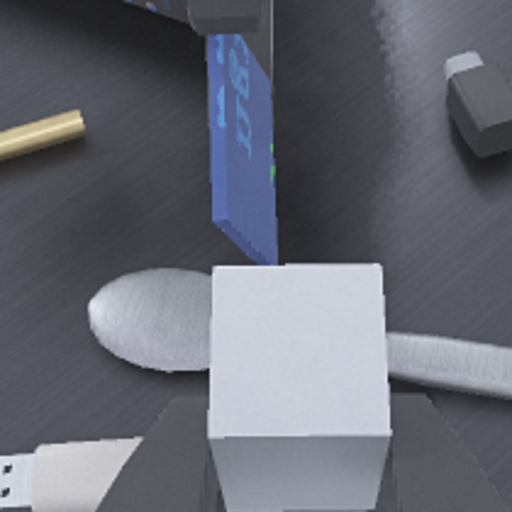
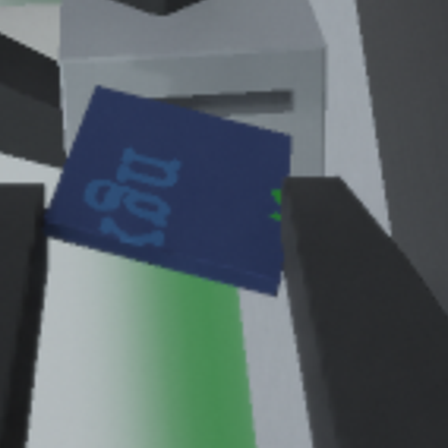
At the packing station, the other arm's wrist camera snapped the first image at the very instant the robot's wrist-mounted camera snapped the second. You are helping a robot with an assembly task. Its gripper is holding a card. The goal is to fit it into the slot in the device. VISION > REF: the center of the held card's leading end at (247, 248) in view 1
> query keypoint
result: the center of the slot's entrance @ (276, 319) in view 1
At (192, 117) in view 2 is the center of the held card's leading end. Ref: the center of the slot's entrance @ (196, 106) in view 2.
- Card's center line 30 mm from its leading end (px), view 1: (241, 58)
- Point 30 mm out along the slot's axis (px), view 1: (276, 137)
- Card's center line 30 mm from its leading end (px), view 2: (162, 248)
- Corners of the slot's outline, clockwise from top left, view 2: (96, 101), (294, 89), (294, 112), (97, 123)
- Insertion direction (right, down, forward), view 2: [-0.05, -0.39, 0.92]
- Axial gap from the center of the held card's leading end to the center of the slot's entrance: 11 mm
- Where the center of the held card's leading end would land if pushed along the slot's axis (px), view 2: (186, 78)
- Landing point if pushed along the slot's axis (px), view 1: (247, 317)

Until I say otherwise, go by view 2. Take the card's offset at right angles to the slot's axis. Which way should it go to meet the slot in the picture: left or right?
Right

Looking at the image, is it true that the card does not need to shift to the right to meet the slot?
No

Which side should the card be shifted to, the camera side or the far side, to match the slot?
The far side, 4 mm.

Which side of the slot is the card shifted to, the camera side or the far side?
The camera side, 4 mm.

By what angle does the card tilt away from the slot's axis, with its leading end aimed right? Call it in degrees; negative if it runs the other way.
+9

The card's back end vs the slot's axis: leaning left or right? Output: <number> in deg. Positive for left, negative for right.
+9

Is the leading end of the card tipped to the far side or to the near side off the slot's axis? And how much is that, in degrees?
Far side, 3 degrees

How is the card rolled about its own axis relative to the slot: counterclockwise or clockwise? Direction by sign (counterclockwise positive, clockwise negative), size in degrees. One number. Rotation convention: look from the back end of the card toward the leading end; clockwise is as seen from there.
-15

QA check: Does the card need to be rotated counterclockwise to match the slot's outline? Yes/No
Yes

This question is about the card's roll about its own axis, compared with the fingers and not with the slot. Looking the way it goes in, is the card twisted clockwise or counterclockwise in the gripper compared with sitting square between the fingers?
It's twisted clockwise in the gripper.
